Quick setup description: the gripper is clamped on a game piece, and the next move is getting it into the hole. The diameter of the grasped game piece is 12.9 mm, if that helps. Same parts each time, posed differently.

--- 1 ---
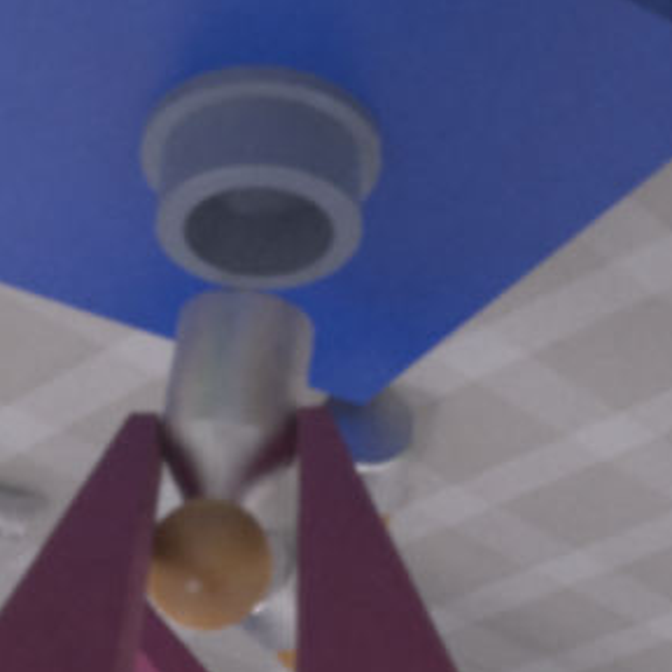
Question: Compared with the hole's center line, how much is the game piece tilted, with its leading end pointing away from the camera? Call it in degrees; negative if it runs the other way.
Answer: -5

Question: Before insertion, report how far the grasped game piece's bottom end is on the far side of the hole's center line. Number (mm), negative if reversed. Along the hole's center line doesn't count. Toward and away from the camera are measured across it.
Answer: +4
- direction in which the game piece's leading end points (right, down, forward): [0.09, -0.83, 0.55]

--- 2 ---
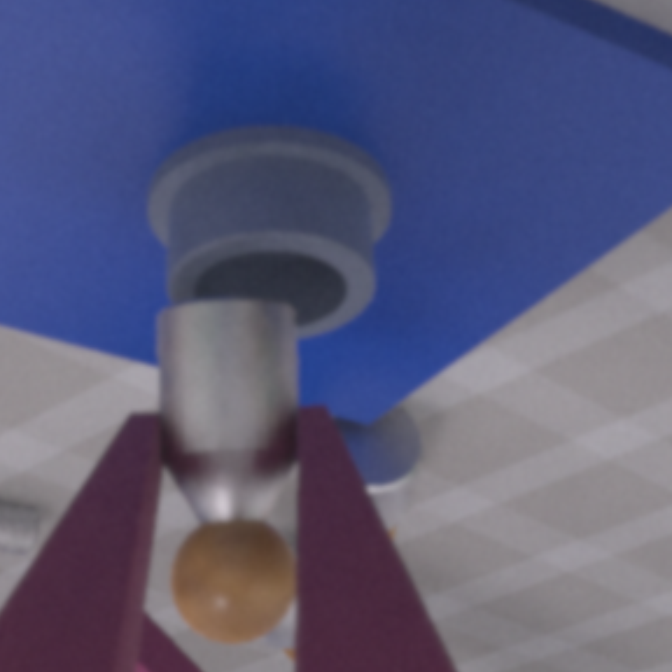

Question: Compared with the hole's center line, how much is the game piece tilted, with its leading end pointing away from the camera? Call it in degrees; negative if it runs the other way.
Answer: -19

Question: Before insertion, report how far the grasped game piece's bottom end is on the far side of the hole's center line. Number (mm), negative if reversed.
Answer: -1
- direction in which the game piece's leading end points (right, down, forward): [-0.05, -0.97, 0.25]

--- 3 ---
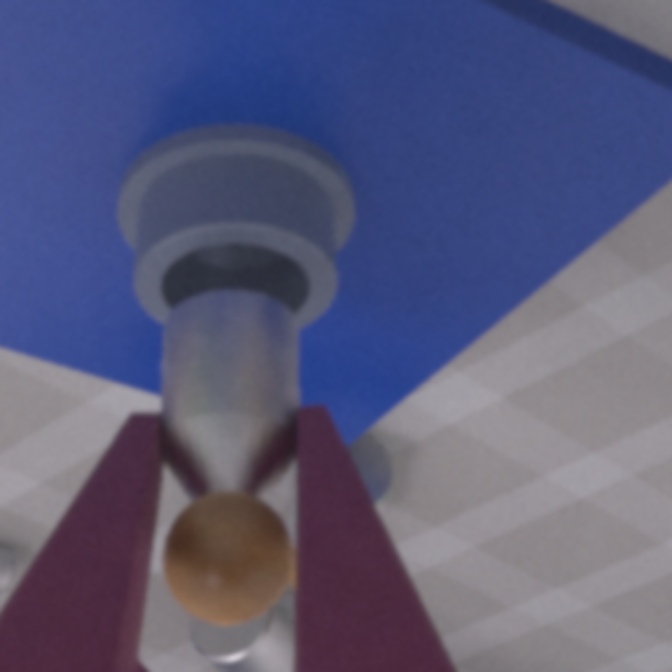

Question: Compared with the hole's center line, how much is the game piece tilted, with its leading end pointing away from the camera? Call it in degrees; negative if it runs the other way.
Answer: 0

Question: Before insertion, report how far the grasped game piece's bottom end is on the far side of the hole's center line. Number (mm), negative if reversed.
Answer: 0
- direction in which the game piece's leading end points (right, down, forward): [-0.05, -0.78, 0.62]

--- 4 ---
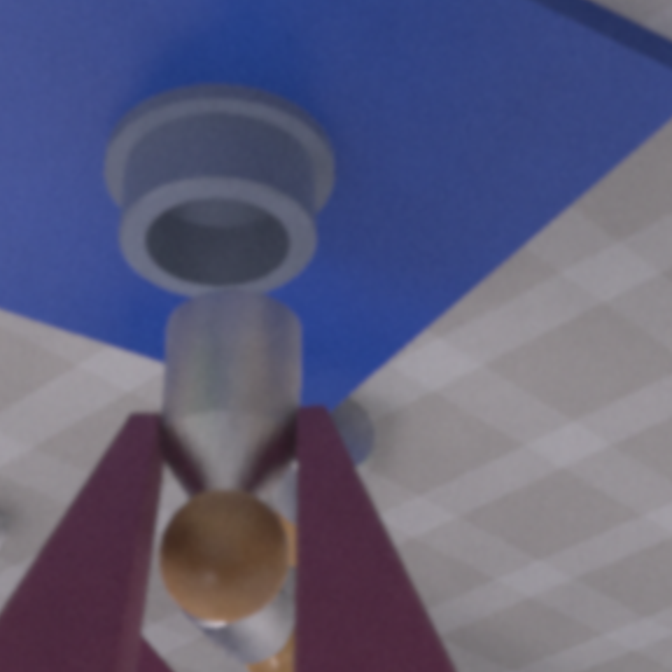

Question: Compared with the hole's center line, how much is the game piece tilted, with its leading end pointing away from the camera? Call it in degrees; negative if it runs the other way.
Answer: +1

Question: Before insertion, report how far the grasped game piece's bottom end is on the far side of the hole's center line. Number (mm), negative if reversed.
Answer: -2
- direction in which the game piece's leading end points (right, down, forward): [-0.03, -0.76, 0.64]

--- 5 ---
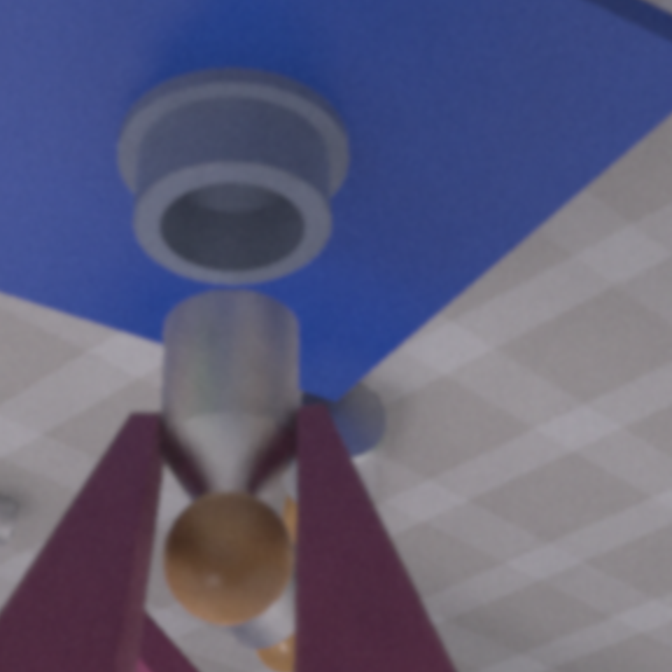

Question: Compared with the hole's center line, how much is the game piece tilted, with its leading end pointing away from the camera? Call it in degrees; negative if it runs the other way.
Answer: 0

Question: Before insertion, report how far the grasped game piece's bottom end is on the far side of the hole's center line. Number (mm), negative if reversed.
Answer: 0
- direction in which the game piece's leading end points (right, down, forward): [-0.05, -0.78, 0.62]

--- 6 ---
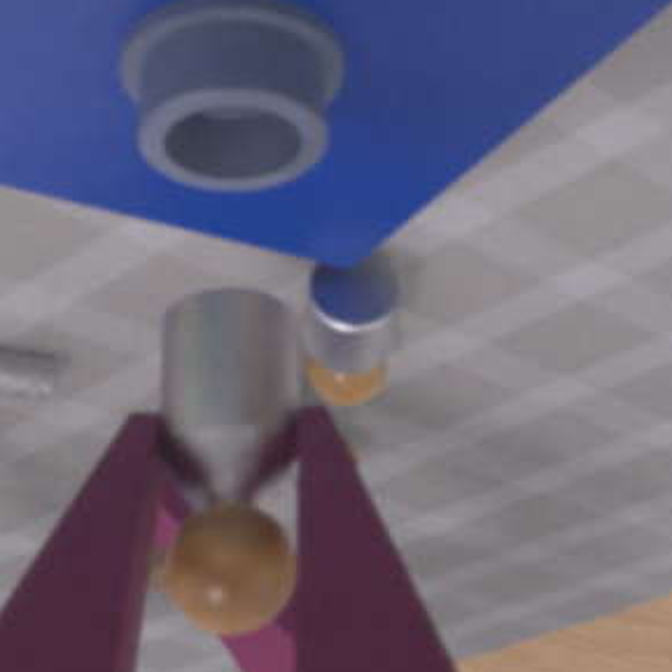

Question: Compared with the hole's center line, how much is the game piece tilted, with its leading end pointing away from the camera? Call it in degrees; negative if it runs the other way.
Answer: 0

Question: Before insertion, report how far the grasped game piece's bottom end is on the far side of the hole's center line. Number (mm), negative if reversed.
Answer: -6
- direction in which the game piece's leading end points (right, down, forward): [-0.06, -0.86, 0.50]

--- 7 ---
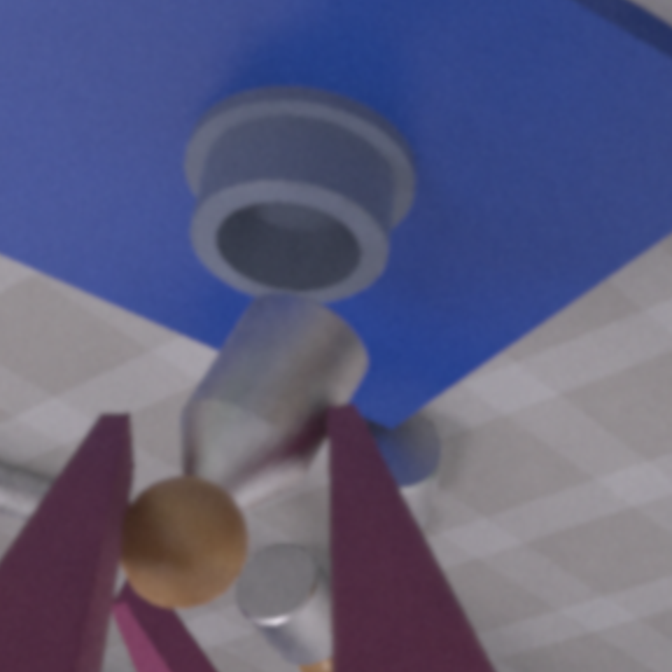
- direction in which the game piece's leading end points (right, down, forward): [0.42, -0.69, 0.60]

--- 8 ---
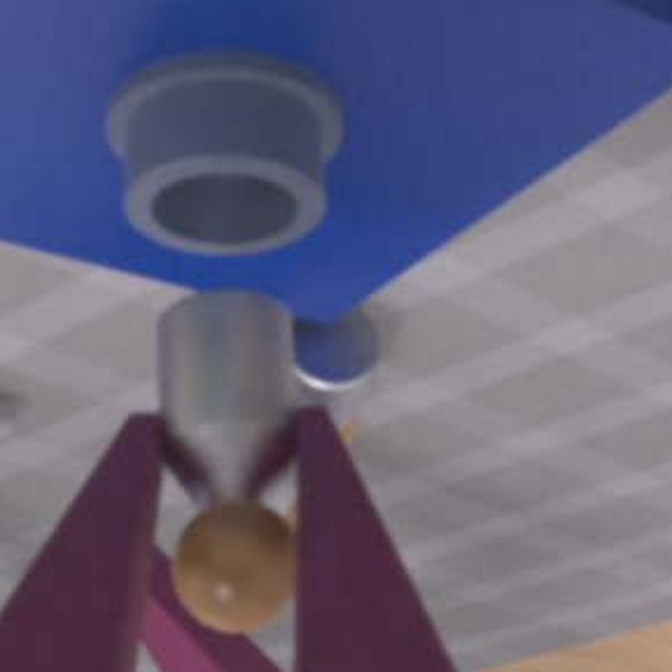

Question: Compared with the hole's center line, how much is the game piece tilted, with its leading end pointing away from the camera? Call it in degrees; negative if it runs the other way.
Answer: +3

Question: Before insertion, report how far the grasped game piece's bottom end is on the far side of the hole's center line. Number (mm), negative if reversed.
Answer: 0
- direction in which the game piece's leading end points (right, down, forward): [-0.11, -0.84, 0.53]
